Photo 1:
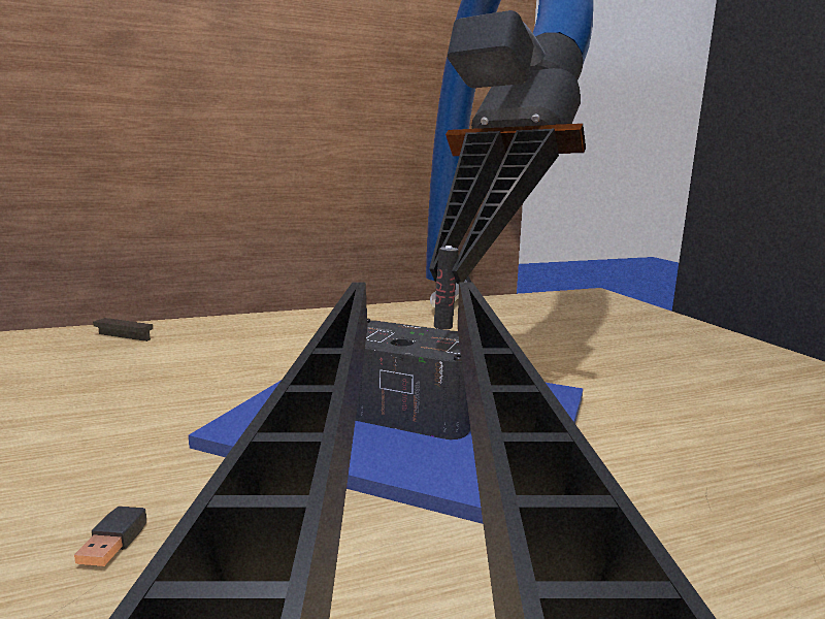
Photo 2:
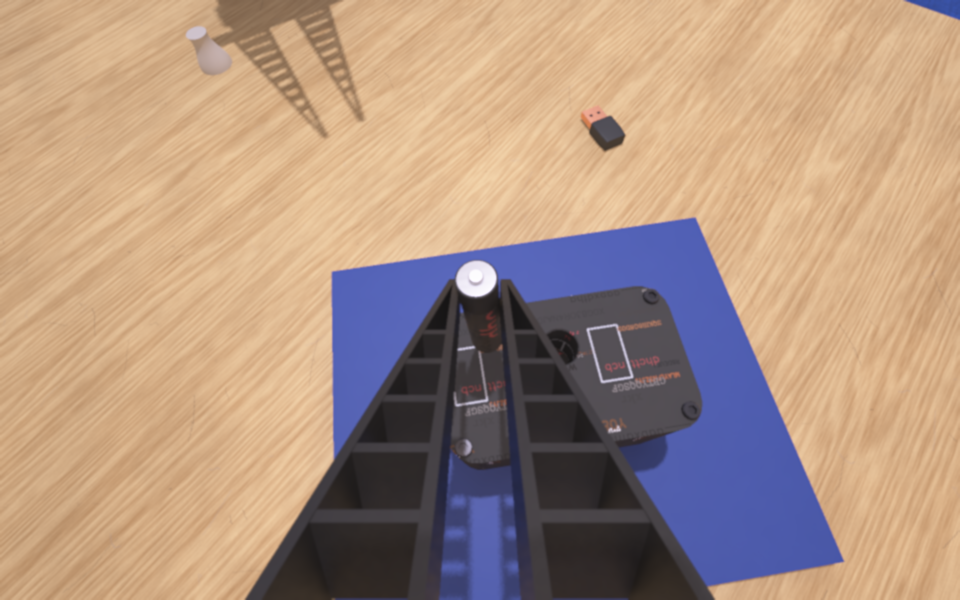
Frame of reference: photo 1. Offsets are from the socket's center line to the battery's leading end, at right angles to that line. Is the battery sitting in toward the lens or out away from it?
in
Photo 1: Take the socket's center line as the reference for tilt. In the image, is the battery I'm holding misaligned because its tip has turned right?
No
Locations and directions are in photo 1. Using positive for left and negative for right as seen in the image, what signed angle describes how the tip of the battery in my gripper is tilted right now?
2.2°
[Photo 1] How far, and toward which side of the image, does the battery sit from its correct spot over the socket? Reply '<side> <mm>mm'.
right 23.1mm
